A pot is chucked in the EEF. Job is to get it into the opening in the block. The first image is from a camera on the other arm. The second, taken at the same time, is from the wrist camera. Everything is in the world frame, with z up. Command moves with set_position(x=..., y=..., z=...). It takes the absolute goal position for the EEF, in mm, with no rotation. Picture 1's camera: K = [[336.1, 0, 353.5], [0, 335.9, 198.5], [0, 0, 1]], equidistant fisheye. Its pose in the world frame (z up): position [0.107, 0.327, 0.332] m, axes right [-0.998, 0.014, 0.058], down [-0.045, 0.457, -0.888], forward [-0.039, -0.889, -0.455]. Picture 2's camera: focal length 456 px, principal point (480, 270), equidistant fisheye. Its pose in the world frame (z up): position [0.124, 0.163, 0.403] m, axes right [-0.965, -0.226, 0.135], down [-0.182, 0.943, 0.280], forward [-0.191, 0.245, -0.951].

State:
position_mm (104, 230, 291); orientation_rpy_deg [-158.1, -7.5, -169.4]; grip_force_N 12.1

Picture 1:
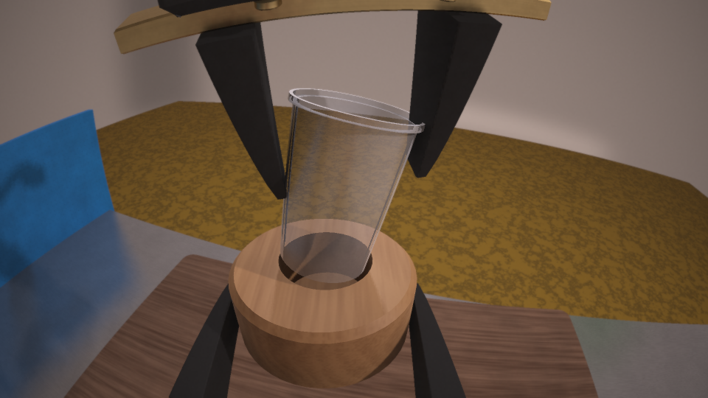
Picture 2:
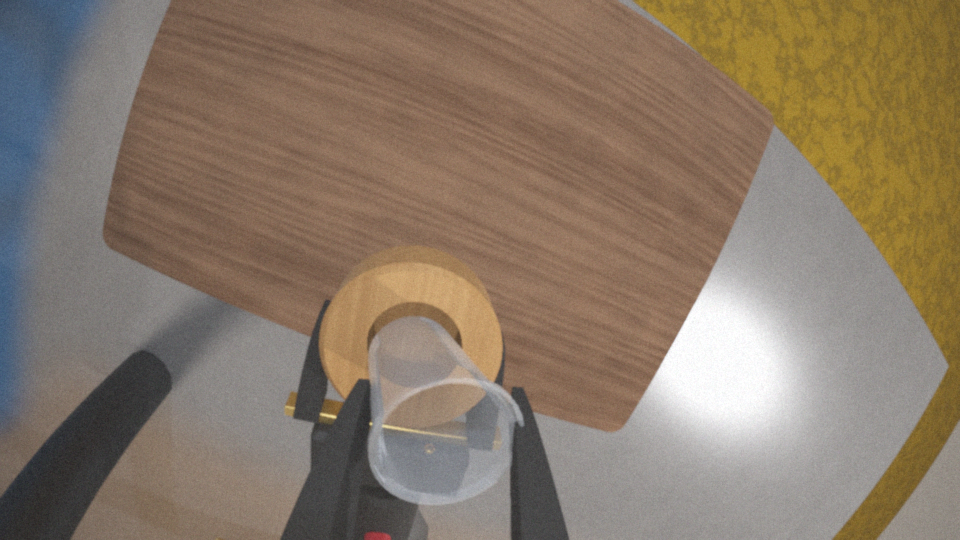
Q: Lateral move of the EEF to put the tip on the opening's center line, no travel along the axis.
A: set_position(x=103, y=228, z=291)
